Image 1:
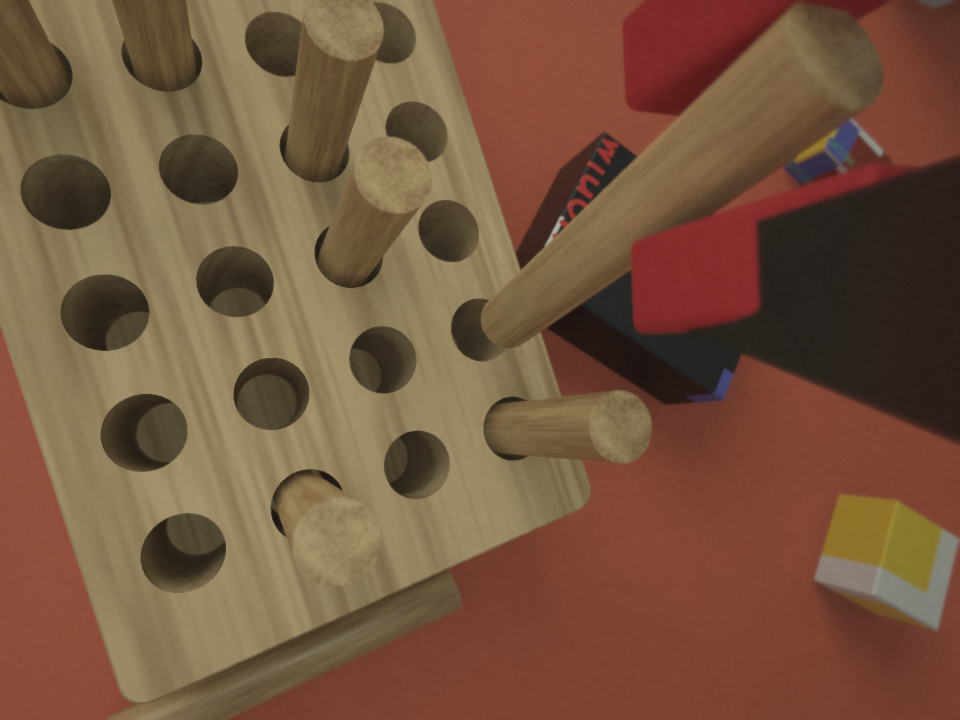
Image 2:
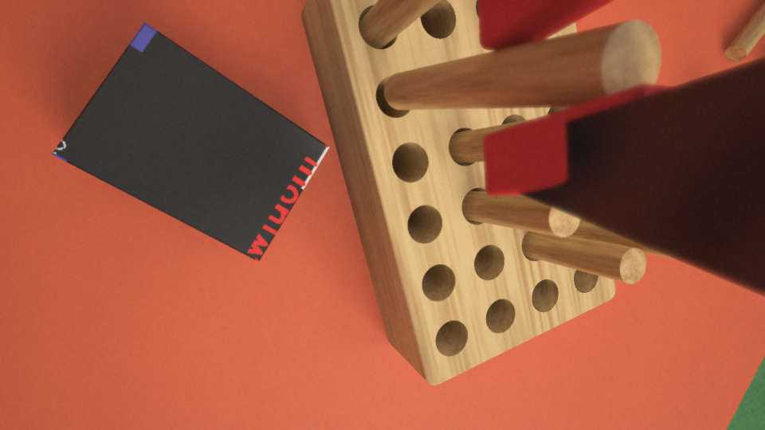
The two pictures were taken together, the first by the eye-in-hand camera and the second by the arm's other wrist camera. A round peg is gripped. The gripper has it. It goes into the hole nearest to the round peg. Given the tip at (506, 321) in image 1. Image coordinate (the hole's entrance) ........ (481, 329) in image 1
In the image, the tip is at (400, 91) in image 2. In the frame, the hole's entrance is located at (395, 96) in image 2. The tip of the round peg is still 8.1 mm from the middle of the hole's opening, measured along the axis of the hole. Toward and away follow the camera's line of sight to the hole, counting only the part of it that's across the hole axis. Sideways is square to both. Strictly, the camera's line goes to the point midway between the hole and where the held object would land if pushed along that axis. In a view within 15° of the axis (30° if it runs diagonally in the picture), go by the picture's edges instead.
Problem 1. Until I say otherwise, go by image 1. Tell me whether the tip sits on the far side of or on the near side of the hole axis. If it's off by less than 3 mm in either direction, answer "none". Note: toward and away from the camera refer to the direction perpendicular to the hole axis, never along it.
none
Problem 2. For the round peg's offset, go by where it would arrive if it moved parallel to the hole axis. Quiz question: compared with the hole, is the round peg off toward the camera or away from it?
Away from it
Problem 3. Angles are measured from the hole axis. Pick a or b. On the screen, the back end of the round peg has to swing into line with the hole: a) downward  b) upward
a
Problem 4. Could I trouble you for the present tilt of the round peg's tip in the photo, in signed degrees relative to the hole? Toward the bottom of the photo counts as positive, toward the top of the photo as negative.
+7°
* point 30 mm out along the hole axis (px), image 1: (553, 297)
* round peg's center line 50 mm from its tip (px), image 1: (682, 178)
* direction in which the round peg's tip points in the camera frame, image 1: [-0.32, 0.24, 0.91]
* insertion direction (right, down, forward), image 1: [-0.34, 0.11, 0.93]
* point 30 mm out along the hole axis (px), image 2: (447, 73)
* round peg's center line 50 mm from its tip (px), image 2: (525, 76)
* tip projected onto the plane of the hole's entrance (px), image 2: (389, 96)
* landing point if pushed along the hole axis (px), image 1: (490, 329)
